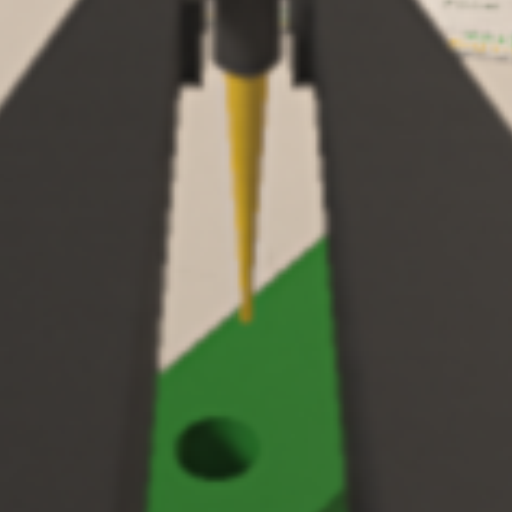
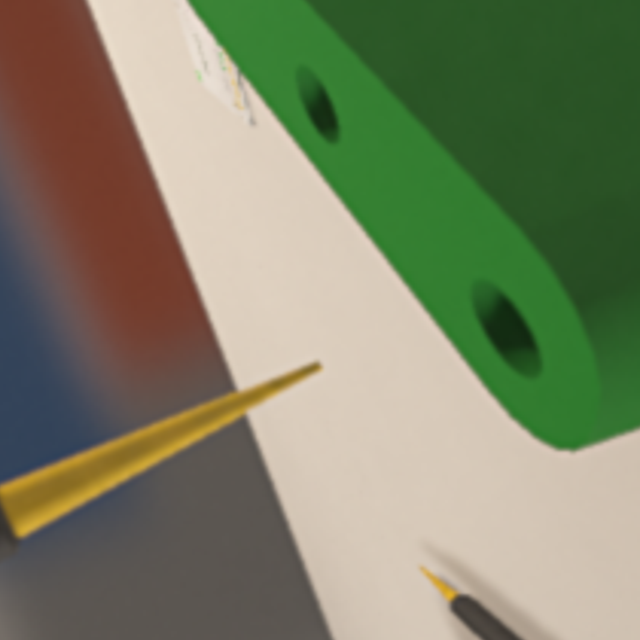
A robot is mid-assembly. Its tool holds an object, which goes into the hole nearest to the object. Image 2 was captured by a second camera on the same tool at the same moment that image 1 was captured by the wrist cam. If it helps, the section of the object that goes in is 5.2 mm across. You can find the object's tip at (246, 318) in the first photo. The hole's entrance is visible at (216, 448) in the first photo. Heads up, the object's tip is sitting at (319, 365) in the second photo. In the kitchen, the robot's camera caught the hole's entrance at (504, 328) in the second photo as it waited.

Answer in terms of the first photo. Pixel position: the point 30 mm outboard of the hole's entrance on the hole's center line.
(216, 200)

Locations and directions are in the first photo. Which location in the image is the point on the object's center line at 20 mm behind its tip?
(246, 167)

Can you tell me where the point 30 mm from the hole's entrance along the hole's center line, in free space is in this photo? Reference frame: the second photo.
(189, 450)

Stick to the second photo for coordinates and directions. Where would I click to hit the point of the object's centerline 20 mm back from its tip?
(127, 456)

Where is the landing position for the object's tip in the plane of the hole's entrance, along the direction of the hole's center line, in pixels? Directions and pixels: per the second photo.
(493, 296)

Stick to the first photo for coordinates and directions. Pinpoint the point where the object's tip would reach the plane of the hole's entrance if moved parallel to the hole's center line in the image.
(246, 447)

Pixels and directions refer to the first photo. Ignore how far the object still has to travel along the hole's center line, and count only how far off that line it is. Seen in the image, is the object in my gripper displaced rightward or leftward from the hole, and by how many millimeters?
Rightward, 3 mm

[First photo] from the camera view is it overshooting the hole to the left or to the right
to the right

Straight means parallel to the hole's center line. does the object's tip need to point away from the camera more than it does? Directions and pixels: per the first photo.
no
